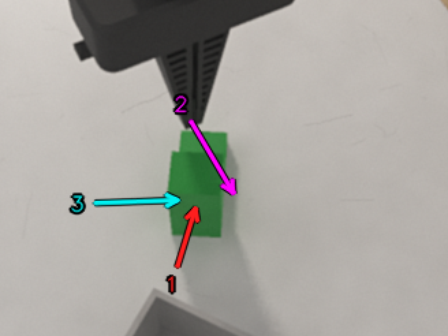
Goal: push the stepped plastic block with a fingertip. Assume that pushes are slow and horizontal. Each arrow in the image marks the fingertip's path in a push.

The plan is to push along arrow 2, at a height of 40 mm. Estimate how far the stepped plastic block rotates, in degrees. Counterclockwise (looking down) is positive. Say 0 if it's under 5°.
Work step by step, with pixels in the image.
The push goes from [191, 121] to [233, 192].
In the image, it goes mostly down.
The center of mass is at [198, 188]. Projected to the push's height, it's at [197, 174].
The push's line passes right of the center of mass.
Pushing down, right of the center of mass, turns it clockwise.
Answer: -37
